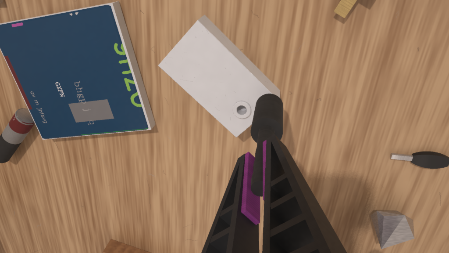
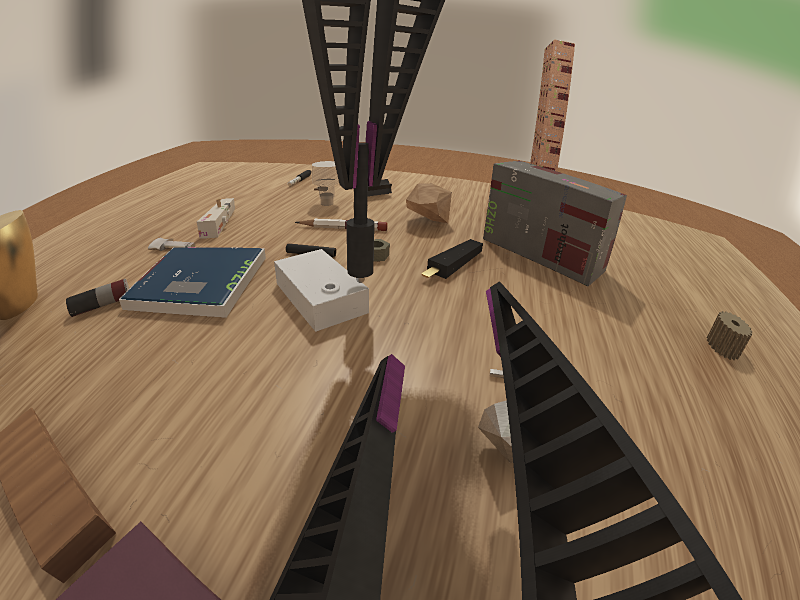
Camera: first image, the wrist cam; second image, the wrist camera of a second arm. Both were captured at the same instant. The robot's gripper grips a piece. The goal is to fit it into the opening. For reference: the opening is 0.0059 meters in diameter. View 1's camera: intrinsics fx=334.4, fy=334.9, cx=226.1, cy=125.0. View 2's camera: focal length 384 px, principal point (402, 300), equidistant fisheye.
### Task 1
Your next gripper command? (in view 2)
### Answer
Shift the piece 18 mm left and 2 mm toward the camera. Then push it straight in.
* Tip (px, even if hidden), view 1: (269, 101)
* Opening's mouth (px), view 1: (241, 110)
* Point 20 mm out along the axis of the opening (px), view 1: (237, 125)
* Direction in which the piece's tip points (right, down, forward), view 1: [0.16, -0.45, 0.88]
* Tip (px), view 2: (360, 281)
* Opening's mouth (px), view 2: (330, 286)
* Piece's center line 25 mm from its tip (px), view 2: (360, 241)
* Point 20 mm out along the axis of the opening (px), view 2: (328, 255)
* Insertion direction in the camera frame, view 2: [-0.05, 0.84, 0.53]
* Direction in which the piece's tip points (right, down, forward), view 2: [-0.05, 0.84, 0.53]
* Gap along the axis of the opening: 2 mm
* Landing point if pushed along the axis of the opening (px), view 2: (360, 283)
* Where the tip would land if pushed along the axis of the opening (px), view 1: (270, 100)
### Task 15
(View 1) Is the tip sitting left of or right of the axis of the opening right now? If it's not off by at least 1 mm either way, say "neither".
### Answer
Right
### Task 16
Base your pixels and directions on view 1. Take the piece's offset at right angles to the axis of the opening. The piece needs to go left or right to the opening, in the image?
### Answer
Left
